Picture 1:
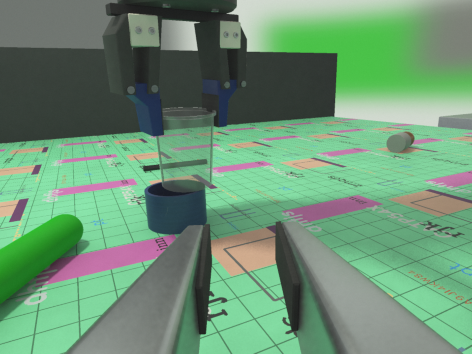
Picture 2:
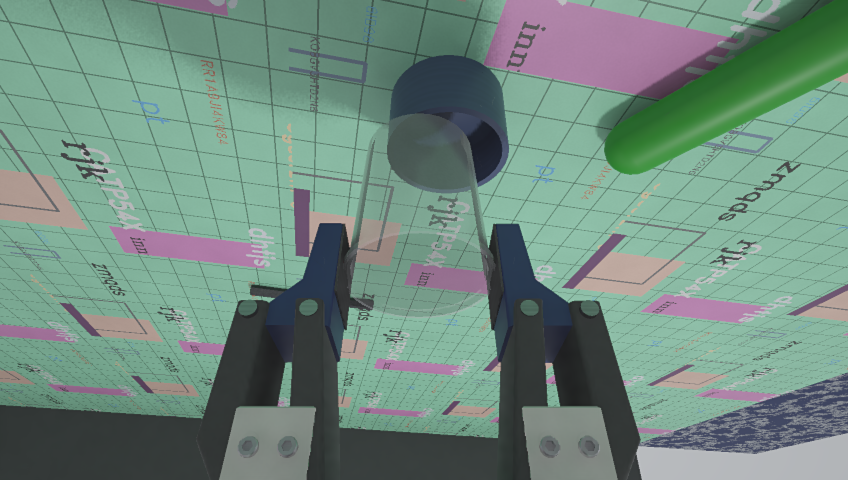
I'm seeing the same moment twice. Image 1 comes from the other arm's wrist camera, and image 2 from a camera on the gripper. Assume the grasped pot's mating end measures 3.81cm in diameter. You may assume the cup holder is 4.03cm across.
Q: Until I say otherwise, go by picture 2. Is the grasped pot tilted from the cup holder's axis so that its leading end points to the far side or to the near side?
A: Far side
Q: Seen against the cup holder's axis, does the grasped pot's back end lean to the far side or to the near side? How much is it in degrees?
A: Near side, 4°
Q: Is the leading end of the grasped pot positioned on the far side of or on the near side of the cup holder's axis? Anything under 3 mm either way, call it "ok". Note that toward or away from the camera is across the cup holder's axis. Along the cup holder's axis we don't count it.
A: ok
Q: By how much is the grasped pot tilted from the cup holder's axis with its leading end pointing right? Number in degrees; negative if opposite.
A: -1
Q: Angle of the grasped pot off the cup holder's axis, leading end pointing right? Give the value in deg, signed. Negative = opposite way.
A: -1
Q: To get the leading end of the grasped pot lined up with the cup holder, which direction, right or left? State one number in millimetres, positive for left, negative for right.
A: -10.4
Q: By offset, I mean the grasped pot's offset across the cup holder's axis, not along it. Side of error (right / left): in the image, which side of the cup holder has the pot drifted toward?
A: Left
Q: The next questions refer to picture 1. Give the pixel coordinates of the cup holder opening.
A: (175, 187)
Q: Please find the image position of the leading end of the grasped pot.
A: (187, 183)
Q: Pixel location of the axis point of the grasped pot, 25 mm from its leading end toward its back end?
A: (185, 151)
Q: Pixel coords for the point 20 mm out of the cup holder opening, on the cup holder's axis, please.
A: (173, 161)
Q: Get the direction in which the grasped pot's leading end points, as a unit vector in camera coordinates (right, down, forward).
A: [0.00, 0.94, 0.33]
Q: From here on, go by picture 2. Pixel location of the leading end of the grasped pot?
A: (419, 156)
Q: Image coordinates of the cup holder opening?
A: (447, 154)
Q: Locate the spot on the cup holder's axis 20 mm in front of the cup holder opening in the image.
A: (448, 196)
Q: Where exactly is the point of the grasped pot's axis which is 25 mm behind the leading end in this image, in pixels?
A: (419, 206)
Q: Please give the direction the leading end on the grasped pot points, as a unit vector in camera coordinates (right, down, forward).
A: [0.00, -0.78, 0.62]
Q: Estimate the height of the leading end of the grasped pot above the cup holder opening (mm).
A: 1.7 mm
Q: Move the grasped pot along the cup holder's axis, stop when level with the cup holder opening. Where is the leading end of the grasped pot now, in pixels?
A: (419, 153)
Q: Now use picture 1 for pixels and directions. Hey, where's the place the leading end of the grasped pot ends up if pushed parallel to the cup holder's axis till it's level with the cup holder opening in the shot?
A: (187, 185)
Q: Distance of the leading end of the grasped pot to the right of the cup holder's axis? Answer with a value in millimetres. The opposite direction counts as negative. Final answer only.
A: 9.5
